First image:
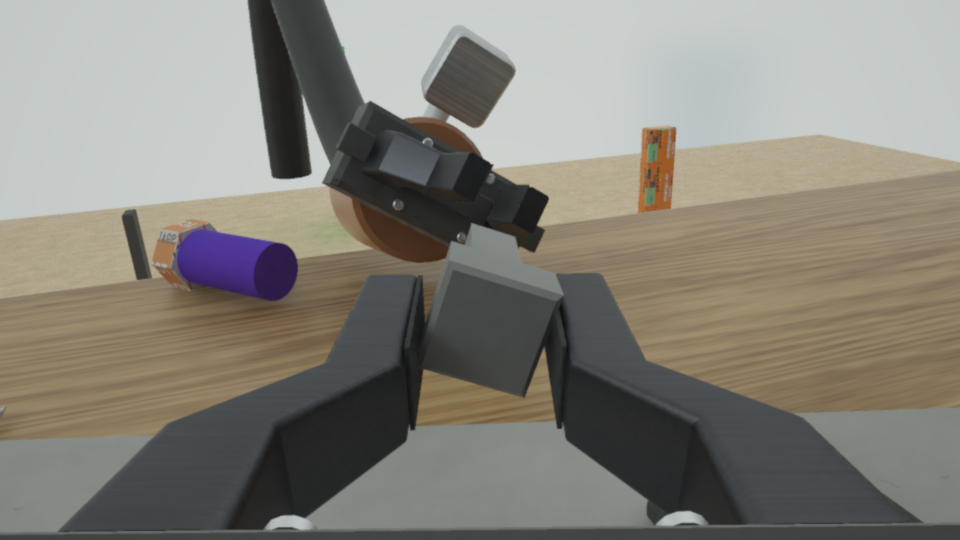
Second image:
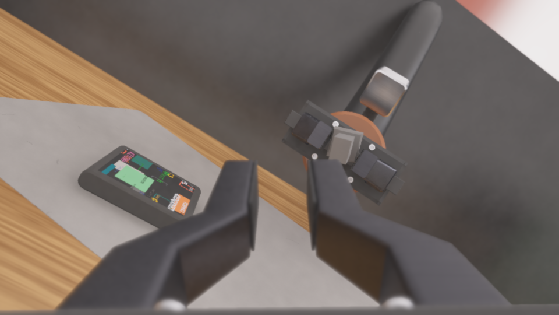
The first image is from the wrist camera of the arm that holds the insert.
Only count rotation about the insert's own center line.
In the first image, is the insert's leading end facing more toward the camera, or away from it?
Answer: Away
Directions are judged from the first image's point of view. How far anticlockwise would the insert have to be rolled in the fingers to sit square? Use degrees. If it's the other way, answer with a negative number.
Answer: 18
